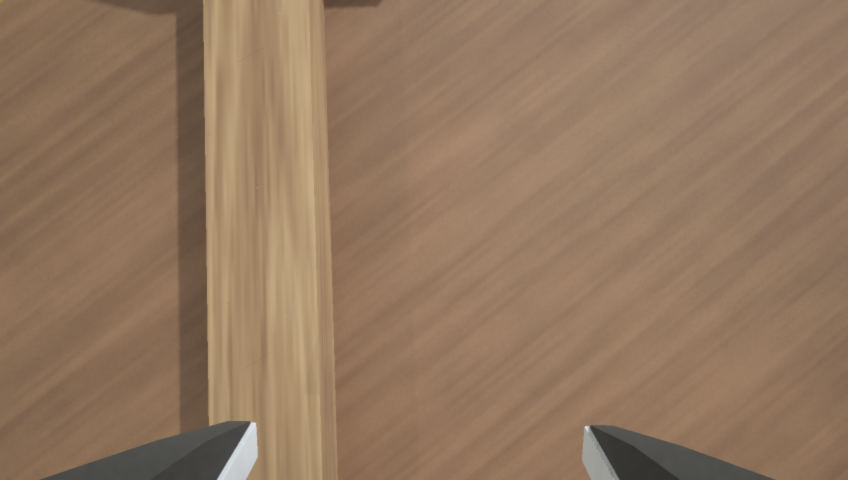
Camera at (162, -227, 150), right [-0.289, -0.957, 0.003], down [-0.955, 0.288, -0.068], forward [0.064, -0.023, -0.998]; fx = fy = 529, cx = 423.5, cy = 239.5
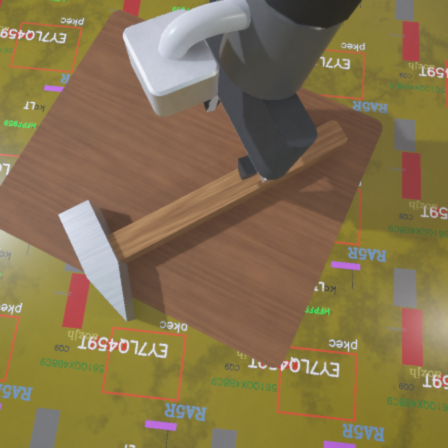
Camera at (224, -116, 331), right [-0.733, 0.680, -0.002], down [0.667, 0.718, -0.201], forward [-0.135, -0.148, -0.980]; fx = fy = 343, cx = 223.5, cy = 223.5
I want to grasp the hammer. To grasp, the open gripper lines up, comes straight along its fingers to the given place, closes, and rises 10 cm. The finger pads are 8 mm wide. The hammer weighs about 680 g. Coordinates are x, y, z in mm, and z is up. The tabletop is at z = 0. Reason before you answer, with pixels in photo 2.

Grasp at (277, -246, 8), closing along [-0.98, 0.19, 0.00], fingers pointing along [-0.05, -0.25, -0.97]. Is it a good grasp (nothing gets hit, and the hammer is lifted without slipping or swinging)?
Open fingertips: (59, 249) and (124, 212)
Their height above the table: 8 mm
Way in: clear.
The fingers overlap it by 23 mm from their tips.
Width at the pads: 29 mm
Once gripped, the pads press on it head-on.
Weight: about 680 g
Center of mass: (116, 245)
The pads can hold that.
Answer: Yes
